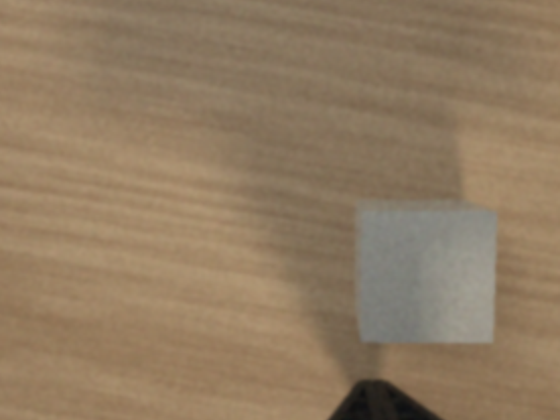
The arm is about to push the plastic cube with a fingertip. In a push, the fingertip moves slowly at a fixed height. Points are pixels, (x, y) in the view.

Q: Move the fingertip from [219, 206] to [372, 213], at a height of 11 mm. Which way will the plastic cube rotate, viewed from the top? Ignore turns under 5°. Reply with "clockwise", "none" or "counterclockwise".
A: clockwise
